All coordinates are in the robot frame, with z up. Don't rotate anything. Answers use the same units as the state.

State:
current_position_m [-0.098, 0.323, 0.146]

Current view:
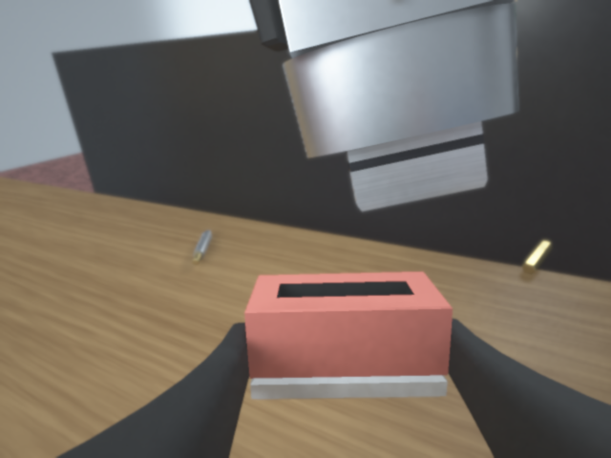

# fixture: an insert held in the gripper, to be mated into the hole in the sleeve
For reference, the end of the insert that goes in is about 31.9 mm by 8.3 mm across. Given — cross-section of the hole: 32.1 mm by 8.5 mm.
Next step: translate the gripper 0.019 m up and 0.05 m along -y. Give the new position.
[-0.098, 0.273, 0.165]
